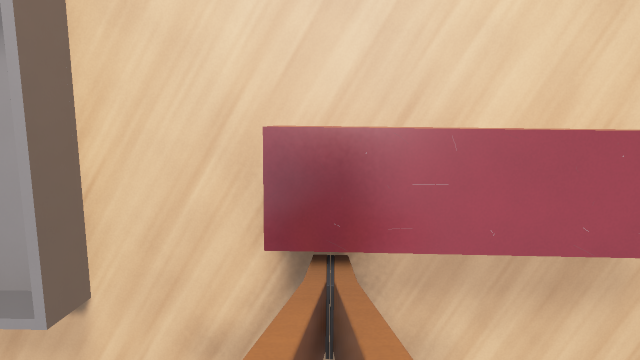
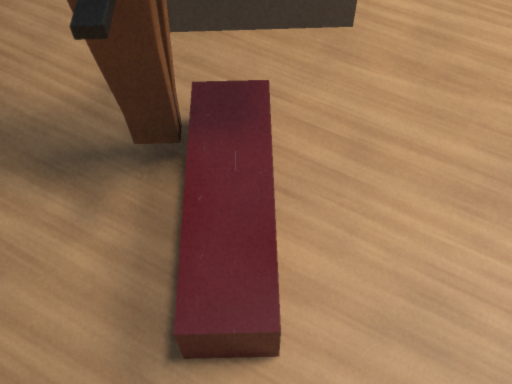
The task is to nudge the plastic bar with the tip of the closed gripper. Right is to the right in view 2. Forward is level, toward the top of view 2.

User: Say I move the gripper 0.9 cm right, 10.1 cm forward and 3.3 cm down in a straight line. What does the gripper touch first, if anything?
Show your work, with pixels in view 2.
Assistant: Path of the gripper's tip: [158, 134] to [195, 53]
Height above the table: 1.4 cm to -1.9 cm
After 4.6 cm, a finger hits the table at [196, 93].
Answer: The table
